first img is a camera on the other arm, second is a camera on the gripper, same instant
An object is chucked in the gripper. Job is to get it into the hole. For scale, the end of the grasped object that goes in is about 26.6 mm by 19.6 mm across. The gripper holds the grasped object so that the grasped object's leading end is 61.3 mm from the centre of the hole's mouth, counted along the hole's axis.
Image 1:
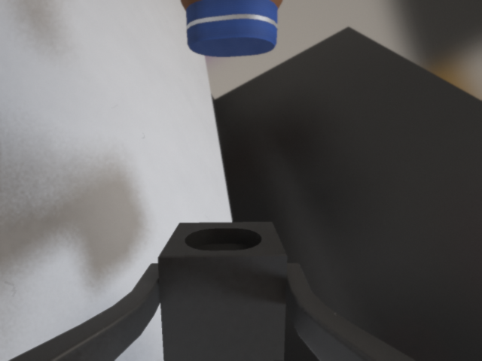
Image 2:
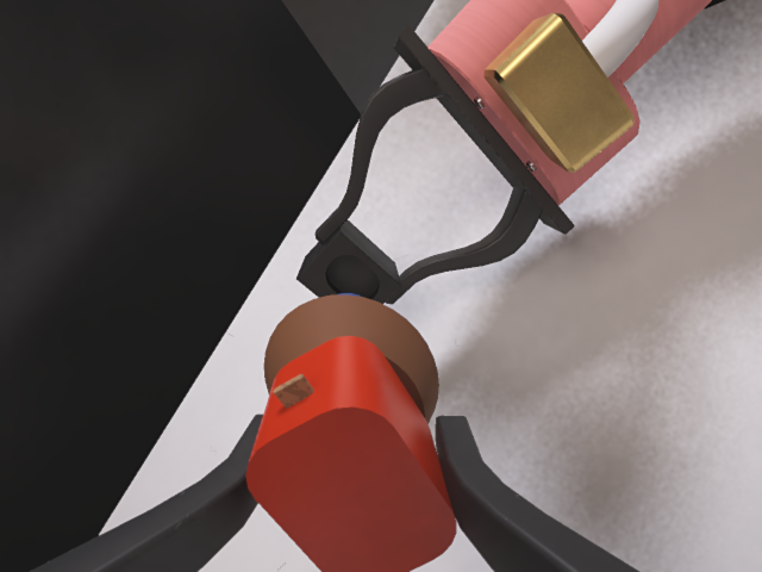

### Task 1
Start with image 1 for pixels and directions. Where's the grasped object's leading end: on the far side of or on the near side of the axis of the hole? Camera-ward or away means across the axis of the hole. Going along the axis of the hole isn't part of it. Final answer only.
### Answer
Near side
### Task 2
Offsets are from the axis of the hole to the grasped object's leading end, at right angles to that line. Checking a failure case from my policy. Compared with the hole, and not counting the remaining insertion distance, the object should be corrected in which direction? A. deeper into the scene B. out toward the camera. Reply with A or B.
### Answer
A
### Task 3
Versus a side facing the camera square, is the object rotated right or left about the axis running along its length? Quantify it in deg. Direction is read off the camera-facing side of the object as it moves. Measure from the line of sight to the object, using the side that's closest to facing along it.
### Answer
Left, 17°
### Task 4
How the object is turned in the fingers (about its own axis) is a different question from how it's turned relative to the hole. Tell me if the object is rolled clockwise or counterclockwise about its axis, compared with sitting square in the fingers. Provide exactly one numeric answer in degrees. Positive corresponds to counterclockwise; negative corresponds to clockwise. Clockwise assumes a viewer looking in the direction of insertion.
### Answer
+30
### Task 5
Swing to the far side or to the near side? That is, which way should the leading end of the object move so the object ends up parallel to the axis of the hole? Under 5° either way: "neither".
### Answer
neither
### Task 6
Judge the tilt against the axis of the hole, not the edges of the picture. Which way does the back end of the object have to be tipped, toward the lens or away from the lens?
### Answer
Away from the lens
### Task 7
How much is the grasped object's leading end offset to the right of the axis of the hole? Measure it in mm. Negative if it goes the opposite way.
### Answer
+3.2
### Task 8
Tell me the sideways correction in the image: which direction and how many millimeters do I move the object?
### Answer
Left, 3.2 mm
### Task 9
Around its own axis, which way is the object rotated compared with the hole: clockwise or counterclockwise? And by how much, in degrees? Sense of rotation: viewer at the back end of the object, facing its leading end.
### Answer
Clockwise, 17°
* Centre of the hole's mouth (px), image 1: (223, 238)
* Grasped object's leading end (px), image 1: (231, 48)
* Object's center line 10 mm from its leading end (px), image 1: (231, 11)
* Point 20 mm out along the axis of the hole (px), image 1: (222, 182)
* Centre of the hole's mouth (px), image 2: (352, 280)
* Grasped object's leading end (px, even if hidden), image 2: (352, 328)
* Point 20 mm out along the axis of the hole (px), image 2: (352, 296)
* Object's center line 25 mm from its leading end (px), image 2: (353, 367)
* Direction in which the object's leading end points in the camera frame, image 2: [-0.08, -0.33, 0.94]
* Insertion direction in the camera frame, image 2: [-0.05, -0.35, 0.93]
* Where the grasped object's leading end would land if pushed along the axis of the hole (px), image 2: (353, 269)
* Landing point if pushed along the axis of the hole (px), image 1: (232, 243)
